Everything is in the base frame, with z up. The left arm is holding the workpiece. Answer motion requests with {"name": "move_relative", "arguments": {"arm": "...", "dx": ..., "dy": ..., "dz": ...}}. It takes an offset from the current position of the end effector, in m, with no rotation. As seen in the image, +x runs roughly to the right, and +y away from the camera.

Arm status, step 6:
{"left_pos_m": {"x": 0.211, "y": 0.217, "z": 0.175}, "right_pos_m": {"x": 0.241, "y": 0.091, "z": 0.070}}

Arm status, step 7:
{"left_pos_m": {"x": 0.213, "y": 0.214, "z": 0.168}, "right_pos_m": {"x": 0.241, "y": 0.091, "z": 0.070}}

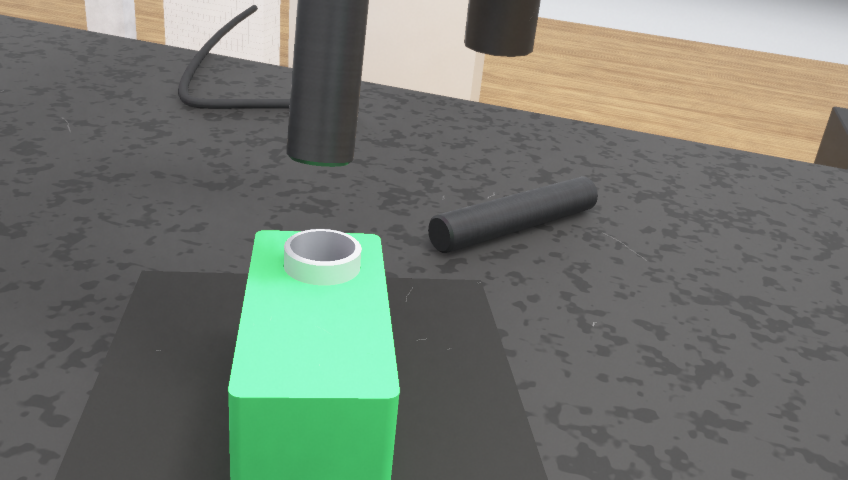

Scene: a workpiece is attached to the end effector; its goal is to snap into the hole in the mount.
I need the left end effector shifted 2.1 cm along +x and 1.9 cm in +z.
{"name": "move_relative", "arguments": {"arm": "left", "dx": 0.021, "dy": 0.000, "dz": 0.019}}

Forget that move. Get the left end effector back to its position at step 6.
{"name": "move_relative", "arguments": {"arm": "left", "dx": -0.002, "dy": 0.003, "dz": 0.007}}

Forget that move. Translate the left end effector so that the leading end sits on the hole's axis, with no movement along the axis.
{"name": "move_relative", "arguments": {"arm": "left", "dx": 0.001, "dy": 0.006, "dz": 0.000}}
